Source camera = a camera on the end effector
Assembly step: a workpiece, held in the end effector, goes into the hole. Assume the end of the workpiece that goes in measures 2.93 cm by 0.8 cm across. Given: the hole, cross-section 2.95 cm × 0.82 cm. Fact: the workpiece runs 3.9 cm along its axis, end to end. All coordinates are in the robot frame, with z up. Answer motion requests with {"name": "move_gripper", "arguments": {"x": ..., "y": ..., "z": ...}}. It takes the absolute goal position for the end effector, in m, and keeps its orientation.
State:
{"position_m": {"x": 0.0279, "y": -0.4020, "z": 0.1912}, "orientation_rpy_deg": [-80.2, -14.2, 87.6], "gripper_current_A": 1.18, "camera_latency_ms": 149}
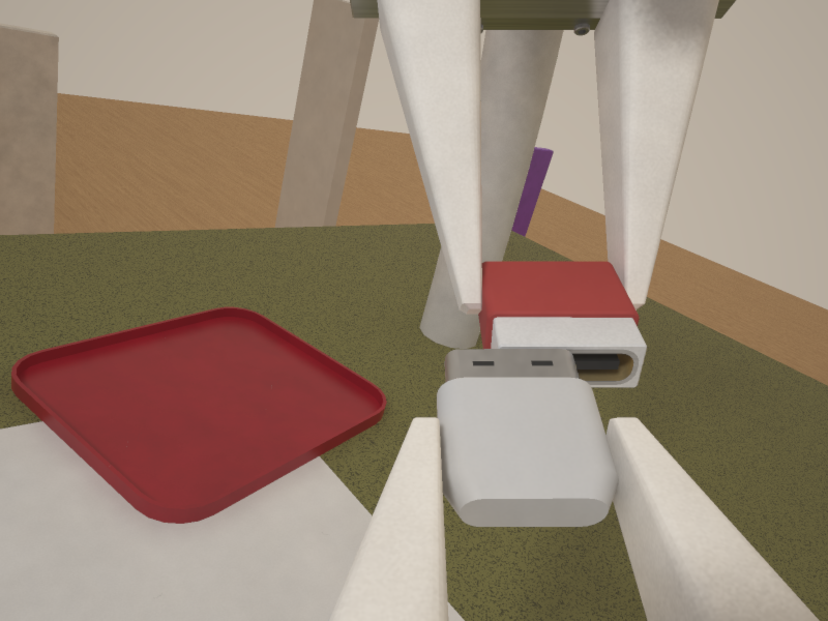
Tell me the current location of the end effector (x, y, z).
{"x": 0.0279, "y": -0.4020, "z": 0.1912}
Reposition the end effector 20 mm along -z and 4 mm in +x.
{"name": "move_gripper", "arguments": {"x": 0.0319, "y": -0.4020, "z": 0.1712}}
